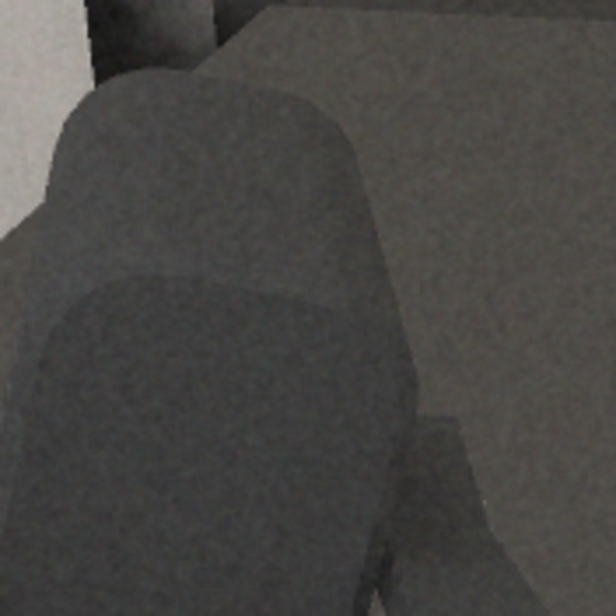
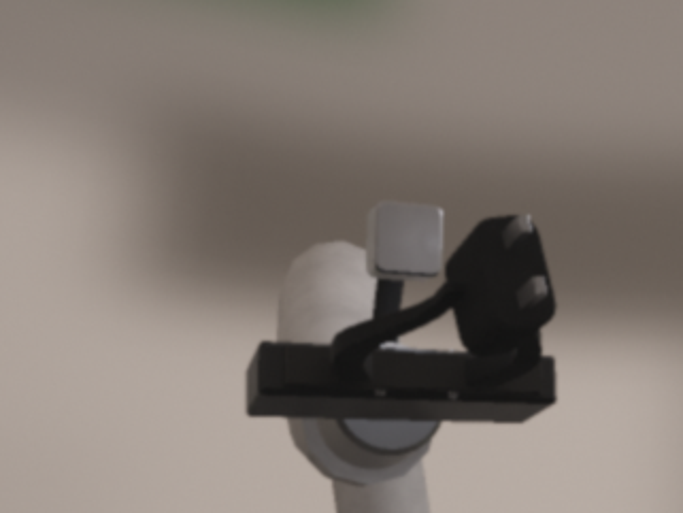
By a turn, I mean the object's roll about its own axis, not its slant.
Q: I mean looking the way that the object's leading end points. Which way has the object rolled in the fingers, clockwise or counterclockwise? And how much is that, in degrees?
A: clockwise, 12 degrees

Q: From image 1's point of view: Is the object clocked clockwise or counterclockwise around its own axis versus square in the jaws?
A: clockwise

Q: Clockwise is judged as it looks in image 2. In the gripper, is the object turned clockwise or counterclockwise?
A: counterclockwise
